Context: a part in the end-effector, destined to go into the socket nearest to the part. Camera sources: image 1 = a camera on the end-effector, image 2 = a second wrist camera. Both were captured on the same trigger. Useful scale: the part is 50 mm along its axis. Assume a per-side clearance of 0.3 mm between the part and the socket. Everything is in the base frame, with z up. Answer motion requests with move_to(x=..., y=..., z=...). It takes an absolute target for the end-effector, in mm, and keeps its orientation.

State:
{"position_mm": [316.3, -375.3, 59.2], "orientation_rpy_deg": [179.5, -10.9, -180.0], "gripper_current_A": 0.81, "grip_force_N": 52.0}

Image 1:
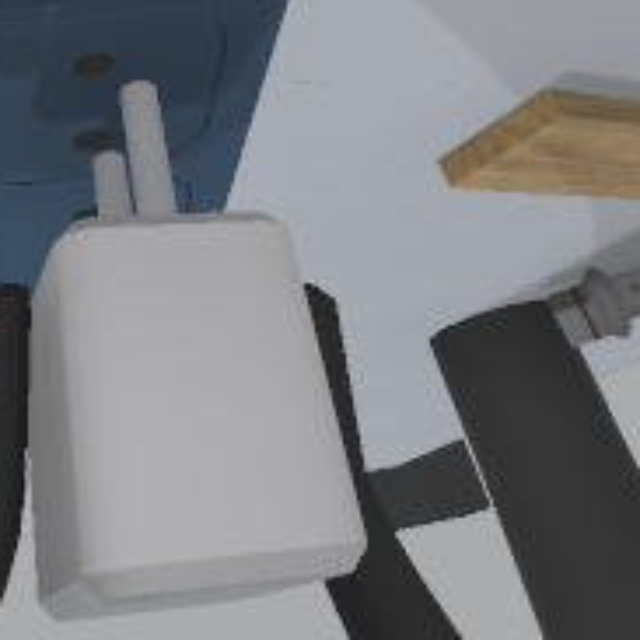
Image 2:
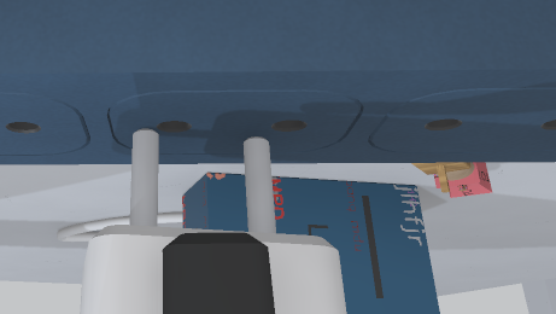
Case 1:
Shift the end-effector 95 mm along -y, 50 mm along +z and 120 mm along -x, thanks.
move_to(x=196.3, y=-470.3, z=109.2)
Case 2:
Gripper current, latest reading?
0.81 A
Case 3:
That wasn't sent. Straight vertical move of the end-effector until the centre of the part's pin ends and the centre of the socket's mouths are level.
move_to(x=316.3, y=-375.3, z=58.7)
